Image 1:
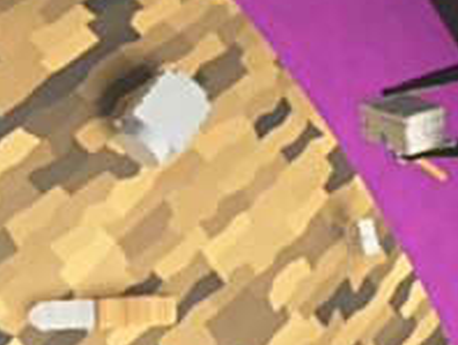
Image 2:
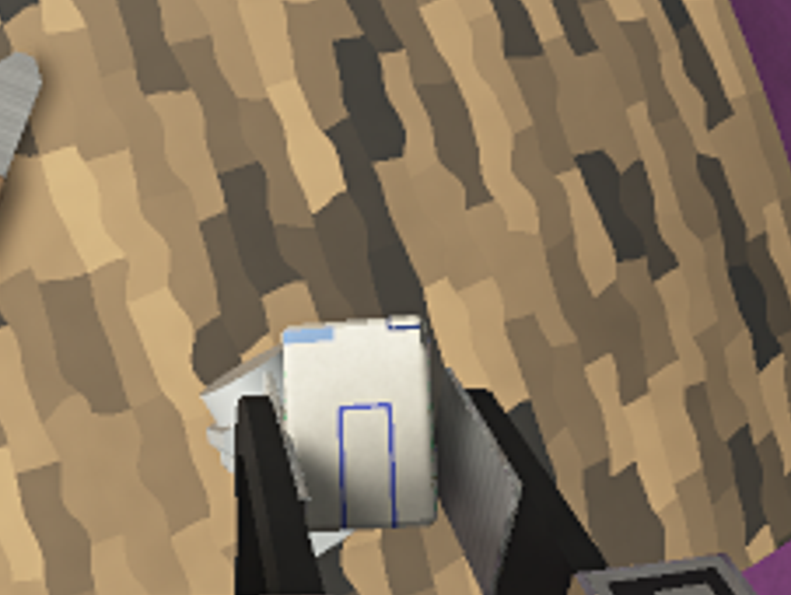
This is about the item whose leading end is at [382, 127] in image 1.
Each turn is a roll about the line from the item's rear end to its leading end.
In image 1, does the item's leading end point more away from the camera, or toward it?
Toward
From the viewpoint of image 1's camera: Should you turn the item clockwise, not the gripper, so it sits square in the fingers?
No
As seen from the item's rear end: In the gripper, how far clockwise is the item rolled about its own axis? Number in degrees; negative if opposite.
-19
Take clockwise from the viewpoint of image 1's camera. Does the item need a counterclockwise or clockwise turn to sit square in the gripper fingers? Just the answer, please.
Counterclockwise
